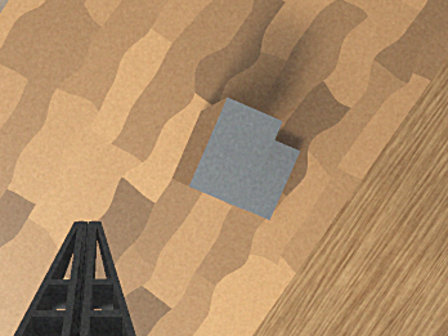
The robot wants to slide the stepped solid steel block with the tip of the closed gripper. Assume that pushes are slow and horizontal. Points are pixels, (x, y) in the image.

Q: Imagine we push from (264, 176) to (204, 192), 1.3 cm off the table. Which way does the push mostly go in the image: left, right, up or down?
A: left

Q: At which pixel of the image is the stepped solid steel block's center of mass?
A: (225, 157)

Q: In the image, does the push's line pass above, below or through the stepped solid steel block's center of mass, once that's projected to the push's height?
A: Below it

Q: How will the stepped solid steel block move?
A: It slides, and turns clockwise by about 20° (seen from above).
